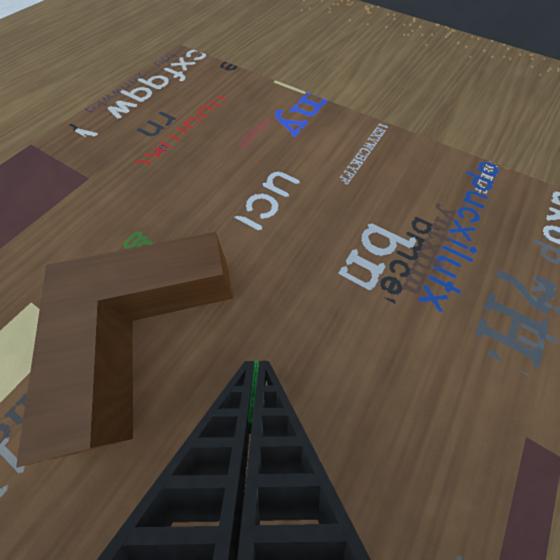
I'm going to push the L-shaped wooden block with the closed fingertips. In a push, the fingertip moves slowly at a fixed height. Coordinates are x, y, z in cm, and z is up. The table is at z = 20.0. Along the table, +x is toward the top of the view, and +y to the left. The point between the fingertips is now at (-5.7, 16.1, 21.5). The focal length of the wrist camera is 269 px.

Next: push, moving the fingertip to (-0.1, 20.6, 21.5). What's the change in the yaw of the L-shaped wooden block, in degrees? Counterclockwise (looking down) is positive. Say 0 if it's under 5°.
29

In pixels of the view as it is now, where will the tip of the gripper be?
(175, 255)

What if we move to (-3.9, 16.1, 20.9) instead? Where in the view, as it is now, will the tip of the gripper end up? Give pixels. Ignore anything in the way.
(259, 329)

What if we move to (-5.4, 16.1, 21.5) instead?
(257, 357)

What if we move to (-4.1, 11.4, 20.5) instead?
(352, 334)
